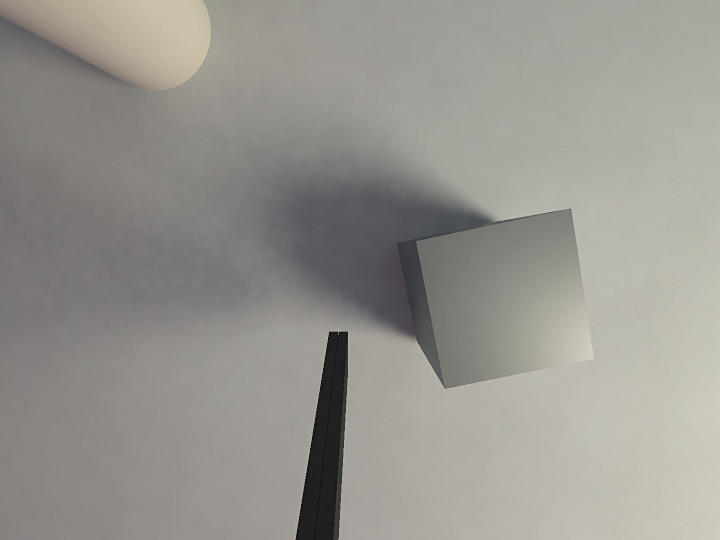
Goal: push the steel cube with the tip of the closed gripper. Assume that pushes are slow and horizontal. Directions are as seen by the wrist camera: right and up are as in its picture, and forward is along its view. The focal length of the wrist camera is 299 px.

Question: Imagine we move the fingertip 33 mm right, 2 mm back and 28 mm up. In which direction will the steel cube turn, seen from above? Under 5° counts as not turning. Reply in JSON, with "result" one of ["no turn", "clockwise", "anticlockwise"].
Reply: {"result": "clockwise"}

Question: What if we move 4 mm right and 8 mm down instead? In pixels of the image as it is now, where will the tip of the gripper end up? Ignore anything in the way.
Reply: (350, 371)

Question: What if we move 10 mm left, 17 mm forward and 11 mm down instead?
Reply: (317, 366)
